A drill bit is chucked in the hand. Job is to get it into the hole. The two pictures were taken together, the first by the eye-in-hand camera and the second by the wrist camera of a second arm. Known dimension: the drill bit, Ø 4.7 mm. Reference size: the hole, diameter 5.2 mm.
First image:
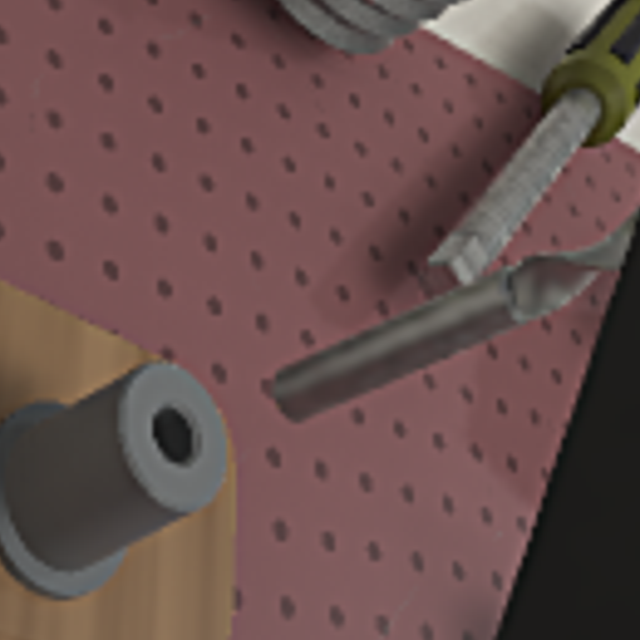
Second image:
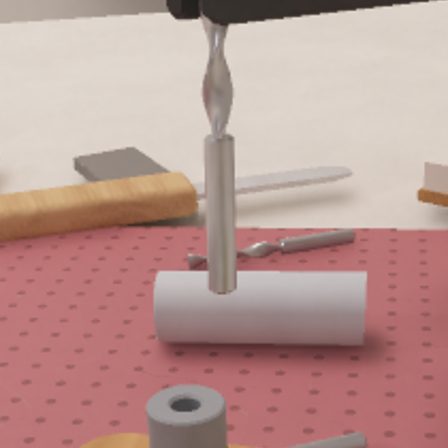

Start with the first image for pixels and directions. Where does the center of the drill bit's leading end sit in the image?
x=287, y=396

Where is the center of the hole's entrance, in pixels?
x=177, y=432

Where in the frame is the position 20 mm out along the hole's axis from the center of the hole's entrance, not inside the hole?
x=345, y=340

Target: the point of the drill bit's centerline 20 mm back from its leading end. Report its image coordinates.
x=478, y=311

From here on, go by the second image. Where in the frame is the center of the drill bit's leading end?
x=222, y=290

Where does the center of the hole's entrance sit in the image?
x=185, y=402

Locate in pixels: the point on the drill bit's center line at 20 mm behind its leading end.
x=219, y=164

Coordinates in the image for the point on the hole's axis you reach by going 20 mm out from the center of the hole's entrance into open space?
x=178, y=293

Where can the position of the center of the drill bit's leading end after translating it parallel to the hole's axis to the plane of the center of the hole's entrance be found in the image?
x=226, y=388

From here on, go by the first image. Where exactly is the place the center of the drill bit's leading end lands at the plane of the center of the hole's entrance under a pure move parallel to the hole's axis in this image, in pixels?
x=128, y=482

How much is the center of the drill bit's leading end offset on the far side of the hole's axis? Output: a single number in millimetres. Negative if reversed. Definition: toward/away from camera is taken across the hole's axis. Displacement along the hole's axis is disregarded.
-8.2

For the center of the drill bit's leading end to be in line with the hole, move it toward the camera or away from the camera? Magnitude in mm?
8.2 mm away

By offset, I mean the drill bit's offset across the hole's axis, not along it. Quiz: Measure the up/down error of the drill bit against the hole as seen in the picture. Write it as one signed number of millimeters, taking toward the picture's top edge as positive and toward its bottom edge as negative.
-1.8 mm

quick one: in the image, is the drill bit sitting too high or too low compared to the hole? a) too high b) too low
b

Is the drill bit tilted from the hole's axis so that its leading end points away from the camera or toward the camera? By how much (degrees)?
2° away

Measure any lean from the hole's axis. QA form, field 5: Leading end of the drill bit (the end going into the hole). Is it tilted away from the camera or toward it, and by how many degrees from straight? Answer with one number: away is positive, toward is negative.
2°

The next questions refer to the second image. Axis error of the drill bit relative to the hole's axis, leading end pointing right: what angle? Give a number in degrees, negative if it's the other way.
-1
